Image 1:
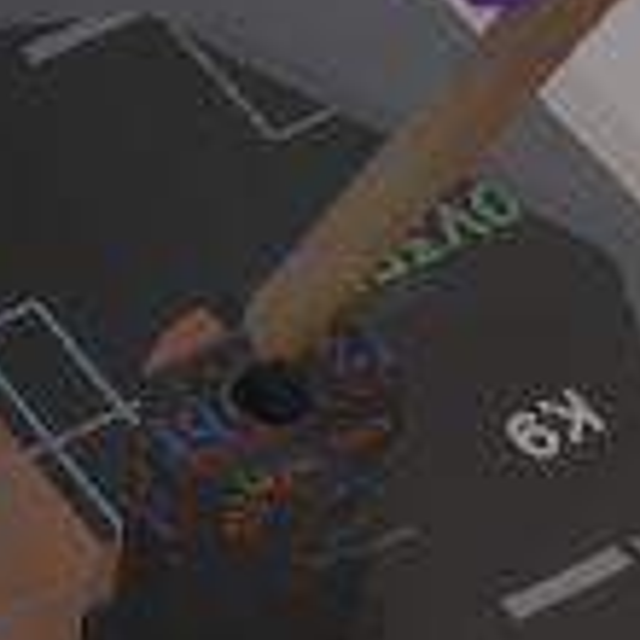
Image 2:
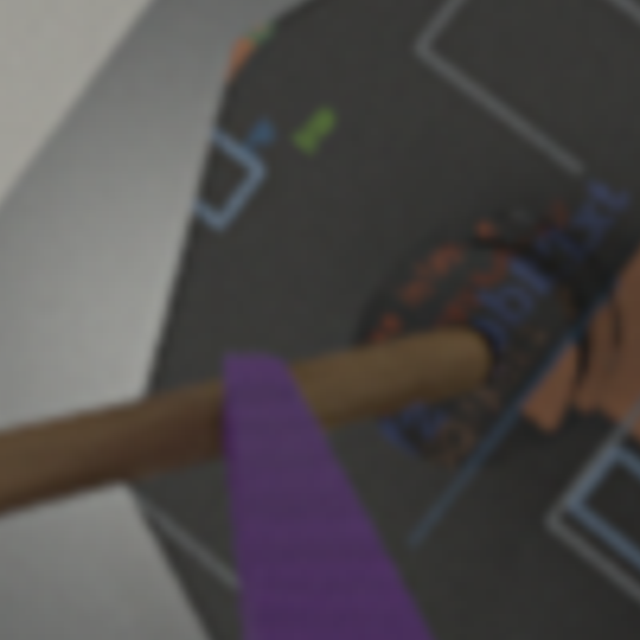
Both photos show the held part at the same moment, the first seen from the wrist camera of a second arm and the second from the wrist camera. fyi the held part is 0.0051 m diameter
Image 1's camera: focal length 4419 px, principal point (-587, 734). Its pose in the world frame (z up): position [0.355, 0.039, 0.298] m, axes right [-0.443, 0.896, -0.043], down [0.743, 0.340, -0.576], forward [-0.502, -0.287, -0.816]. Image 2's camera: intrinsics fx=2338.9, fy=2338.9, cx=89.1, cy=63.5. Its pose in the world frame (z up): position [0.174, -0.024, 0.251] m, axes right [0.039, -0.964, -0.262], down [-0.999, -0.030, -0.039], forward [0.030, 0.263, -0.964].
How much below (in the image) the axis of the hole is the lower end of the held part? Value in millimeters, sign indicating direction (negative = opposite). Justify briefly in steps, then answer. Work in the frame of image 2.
Tip at (460, 359), hole at (462, 357)
Gap along the axis ≈ 7.4 mm
Pushed straight in, it lands at (470, 352)
Its miss has a component of 5.3 px toward the top of the picture
Scale that way ≈ 12.33 px/mm
Offset = 5.3 / 12.33 = 0.4 mm
Answer: -0.4

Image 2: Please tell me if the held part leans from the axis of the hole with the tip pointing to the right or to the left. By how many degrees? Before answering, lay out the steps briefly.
Tip at (460, 359)
50 mm back along its center line: (78, 454)
If it were straight, that would be at (365, 431)
The difference has a component of 299.5 px to the left
At about 16.48 px/mm, that's 299.5 / 16.48 = 18.2 mm
Its back end leans asin(18.2 / 50) = 21° that way, so its tip points to the right
Answer: Right, 21°

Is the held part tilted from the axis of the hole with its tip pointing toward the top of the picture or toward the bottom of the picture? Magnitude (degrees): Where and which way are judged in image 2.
Up, 3°

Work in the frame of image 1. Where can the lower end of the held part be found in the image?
(276, 325)

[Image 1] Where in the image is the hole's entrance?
(274, 393)

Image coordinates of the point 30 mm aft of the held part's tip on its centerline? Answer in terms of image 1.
(503, 69)

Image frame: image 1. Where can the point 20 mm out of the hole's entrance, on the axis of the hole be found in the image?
(309, 199)

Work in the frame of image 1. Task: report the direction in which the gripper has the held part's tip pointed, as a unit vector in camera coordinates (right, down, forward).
[-0.31, 0.46, 0.83]

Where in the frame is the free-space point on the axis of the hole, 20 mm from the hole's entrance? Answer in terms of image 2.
(433, 379)

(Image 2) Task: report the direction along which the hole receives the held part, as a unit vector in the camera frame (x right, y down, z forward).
[0.26, 0.04, 0.96]

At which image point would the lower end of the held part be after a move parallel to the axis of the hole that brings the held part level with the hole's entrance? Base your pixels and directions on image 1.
(264, 395)

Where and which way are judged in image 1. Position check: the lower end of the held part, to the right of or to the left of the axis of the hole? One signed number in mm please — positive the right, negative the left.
-0.7

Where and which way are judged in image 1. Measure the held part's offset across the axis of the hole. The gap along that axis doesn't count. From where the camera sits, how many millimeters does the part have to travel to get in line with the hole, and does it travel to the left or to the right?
0.7 mm, to the right
